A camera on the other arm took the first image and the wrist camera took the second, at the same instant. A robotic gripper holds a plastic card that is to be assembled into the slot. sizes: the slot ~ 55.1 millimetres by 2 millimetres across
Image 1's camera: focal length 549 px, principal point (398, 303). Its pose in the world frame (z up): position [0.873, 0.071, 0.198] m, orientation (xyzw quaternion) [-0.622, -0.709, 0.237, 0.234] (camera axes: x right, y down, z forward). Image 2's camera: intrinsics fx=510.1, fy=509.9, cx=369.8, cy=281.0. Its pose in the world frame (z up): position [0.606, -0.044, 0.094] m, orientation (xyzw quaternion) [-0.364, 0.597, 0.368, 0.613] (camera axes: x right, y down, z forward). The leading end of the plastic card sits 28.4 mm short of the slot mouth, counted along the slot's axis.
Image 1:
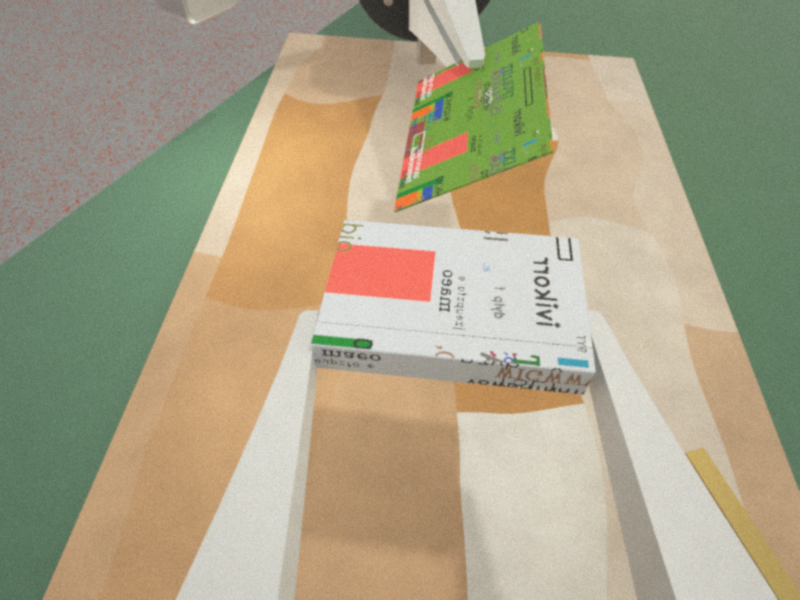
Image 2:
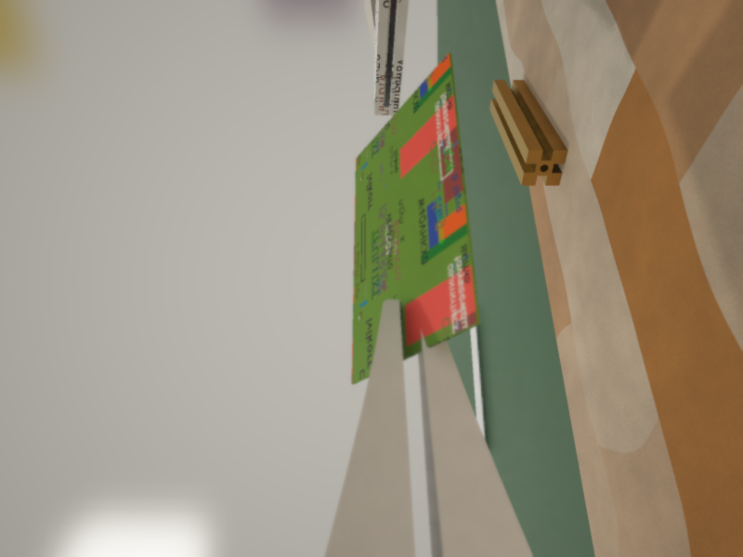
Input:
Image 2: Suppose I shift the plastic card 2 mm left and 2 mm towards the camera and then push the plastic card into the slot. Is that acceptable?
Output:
Not yet. Roll the plastic card 30 degrees counterclockwise, as seen from its tail end. Then make that move, and slide it straight in.

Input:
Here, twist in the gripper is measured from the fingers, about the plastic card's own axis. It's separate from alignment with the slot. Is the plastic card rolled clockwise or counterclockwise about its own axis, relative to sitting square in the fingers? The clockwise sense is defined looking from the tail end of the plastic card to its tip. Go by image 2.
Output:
clockwise
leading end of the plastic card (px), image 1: (468, 184)
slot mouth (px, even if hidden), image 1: (457, 242)
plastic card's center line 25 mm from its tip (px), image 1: (470, 138)
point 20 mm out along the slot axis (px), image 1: (461, 195)
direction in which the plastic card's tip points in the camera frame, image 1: [-0.12, 0.76, -0.64]
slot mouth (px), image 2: (390, 48)
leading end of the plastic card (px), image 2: (397, 111)
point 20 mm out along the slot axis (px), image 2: (391, 89)
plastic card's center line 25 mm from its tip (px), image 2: (399, 170)
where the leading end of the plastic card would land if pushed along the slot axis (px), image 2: (396, 53)
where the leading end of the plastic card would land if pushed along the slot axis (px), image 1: (464, 247)
